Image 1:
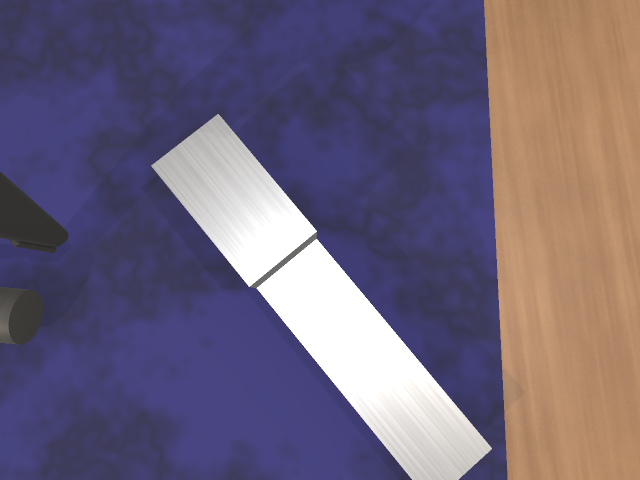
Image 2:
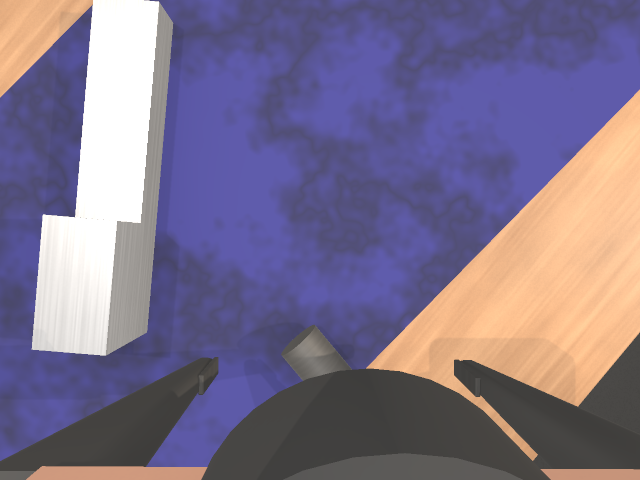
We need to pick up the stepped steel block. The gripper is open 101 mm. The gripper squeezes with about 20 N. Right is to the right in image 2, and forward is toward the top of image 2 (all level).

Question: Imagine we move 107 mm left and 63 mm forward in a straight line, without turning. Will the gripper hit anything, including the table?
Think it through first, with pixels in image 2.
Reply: Path of the gripper's tip: (336, 366) to (84, 218)
Height above the table: 36 mm to 36 mm
After 42 mm, a finger hits the stepped steel block at (108, 313).
Answer: Yes
